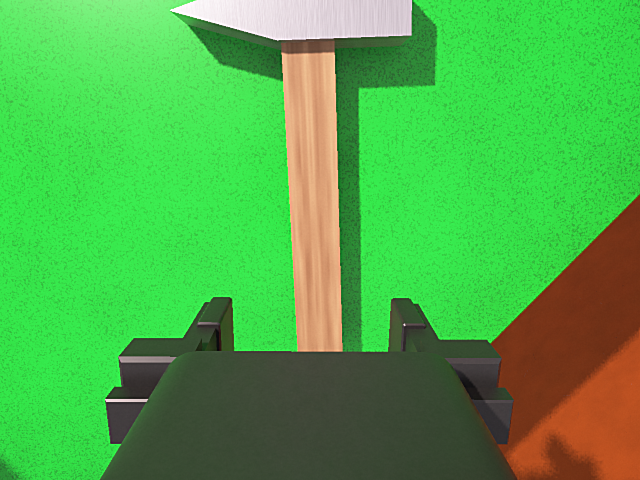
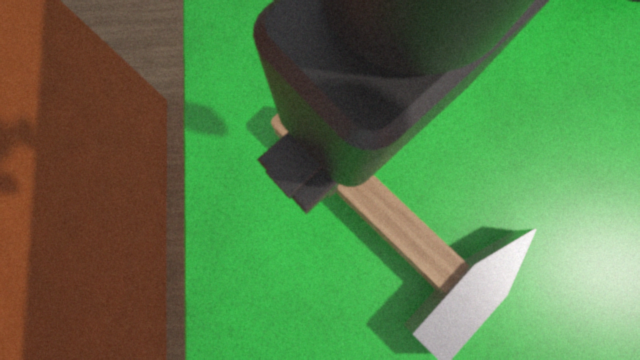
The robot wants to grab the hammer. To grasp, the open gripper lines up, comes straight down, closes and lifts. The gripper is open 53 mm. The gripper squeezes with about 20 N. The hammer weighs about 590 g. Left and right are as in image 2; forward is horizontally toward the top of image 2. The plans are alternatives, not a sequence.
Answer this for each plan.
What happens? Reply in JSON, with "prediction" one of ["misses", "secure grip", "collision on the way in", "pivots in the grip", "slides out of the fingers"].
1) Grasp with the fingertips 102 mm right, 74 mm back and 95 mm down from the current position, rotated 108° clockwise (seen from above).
{"prediction": "secure grip"}
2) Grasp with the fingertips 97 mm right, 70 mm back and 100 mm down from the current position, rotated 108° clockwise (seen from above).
{"prediction": "secure grip"}
